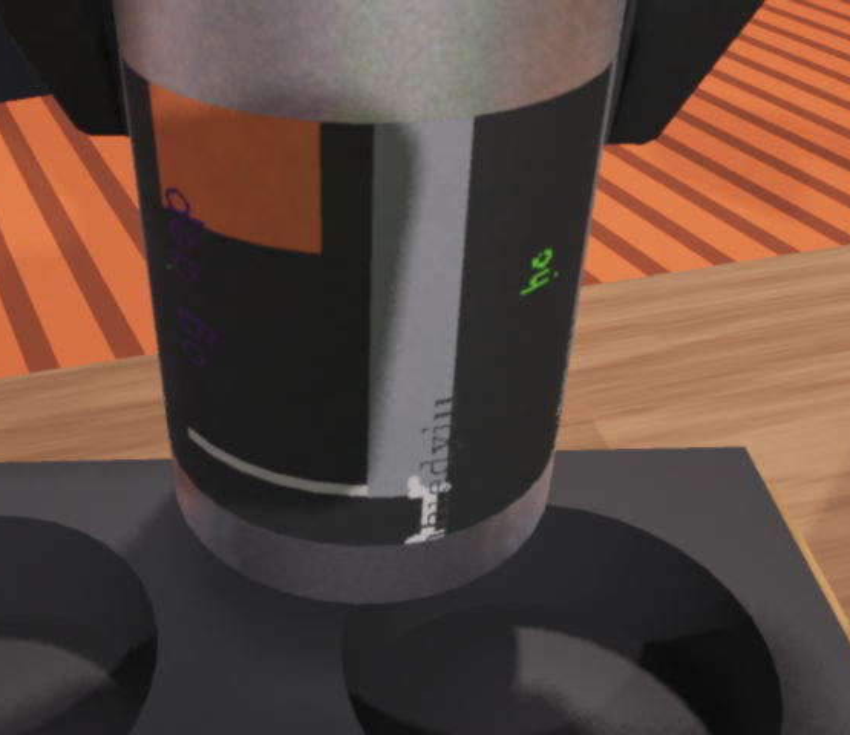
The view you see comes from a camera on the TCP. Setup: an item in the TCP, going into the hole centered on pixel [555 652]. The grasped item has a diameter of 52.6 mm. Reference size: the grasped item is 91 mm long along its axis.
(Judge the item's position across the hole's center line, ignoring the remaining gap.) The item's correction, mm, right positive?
27.6 mm

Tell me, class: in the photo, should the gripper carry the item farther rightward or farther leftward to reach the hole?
It should carry it farther rightward.

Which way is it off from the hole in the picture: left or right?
Left

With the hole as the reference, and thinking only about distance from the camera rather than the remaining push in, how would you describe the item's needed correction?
Closer to the camera

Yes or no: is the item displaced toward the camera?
No
